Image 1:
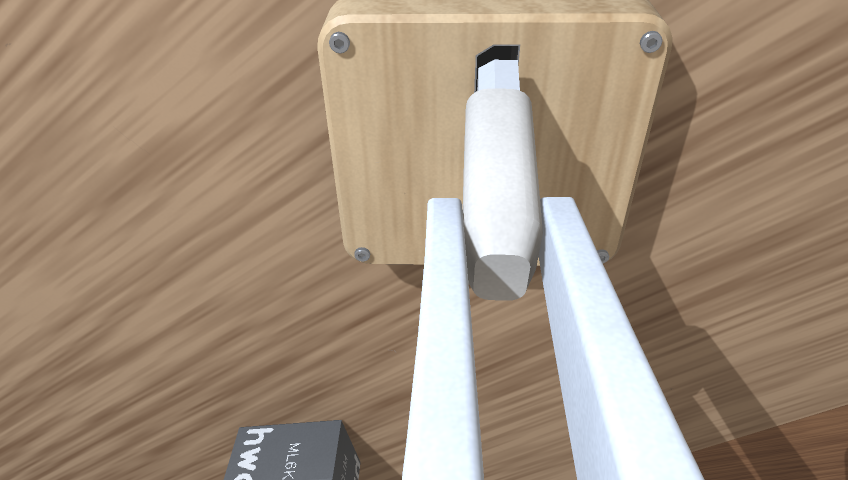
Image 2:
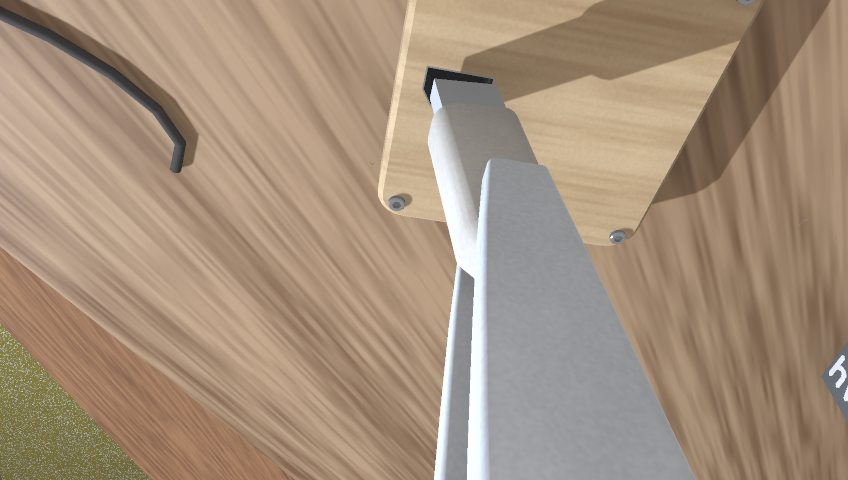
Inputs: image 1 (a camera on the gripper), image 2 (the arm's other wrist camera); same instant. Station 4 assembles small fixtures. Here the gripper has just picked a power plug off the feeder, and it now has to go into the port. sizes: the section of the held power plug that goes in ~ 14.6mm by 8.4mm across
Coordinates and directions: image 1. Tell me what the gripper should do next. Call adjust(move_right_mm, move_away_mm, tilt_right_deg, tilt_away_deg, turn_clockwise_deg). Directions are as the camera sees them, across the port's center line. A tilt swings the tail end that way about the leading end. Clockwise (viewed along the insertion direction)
adjust(0.3, -1.0, 4, -9, 0)
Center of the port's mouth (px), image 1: [496, 78]
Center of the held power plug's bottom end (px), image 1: [496, 87]
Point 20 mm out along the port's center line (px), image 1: [502, 121]
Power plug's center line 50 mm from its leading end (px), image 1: [500, 259]
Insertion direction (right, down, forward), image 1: [0.03, -0.64, 0.76]
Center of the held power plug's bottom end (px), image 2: [461, 97]
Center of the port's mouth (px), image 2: [456, 90]
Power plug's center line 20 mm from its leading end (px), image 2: [478, 149]
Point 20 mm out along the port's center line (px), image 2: [459, 137]
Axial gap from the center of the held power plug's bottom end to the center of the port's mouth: 2.5 mm
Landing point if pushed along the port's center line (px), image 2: [460, 91]
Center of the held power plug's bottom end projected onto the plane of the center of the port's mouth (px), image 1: [495, 82]
